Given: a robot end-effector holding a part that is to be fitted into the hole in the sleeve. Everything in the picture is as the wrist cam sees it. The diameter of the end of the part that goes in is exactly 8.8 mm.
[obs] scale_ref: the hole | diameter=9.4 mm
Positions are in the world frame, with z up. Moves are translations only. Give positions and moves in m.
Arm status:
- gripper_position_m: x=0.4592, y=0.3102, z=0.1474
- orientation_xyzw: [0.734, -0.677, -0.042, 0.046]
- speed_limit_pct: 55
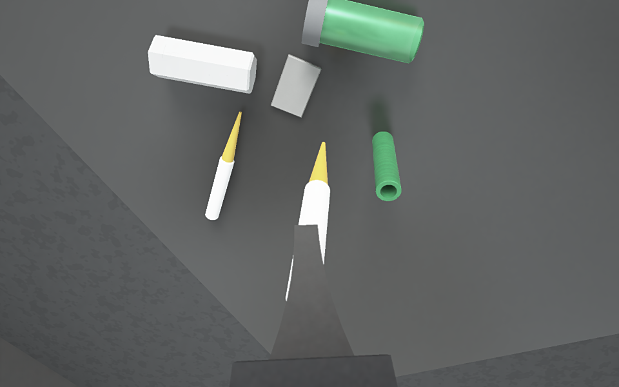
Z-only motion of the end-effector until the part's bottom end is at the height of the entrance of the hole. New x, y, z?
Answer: x=0.4592, y=0.3102, z=0.1332
